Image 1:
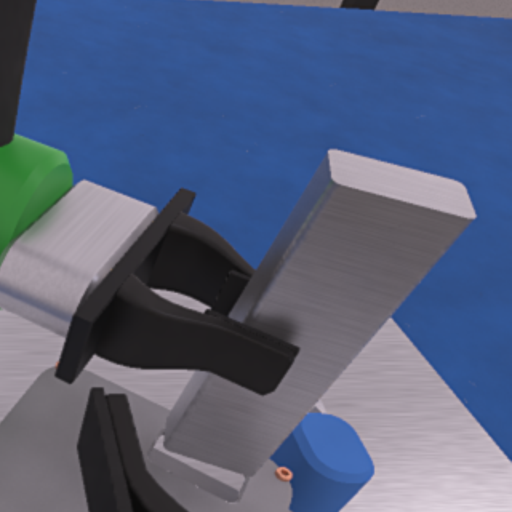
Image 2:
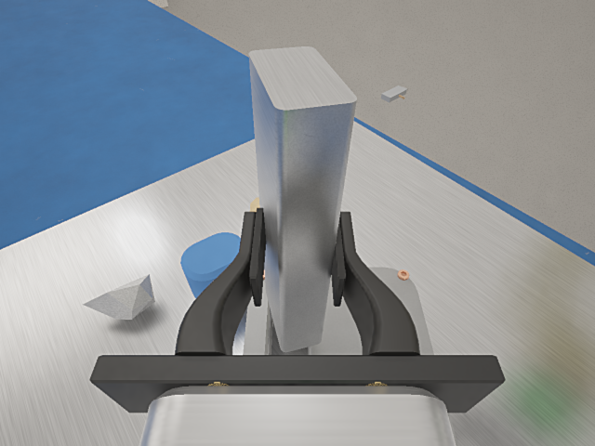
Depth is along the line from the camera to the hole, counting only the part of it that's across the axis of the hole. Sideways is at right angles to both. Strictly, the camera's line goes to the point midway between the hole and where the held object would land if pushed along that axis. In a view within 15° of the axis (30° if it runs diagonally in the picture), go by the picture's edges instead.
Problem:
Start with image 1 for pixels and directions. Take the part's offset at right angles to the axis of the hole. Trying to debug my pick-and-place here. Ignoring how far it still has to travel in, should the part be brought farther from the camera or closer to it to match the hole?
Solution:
Farther
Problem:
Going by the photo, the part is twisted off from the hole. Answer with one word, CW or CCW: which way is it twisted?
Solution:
CCW
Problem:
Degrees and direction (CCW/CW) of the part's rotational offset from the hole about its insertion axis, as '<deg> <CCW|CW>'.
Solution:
16 CCW
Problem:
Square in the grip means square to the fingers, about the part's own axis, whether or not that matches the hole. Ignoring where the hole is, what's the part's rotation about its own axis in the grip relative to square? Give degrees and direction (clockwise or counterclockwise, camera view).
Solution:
16° counterclockwise
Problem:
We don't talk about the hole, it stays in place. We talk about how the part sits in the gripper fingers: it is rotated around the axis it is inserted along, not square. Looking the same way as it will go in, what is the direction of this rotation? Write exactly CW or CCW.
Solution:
CCW
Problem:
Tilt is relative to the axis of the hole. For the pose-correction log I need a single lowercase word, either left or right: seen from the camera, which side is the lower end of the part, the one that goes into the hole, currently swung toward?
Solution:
left
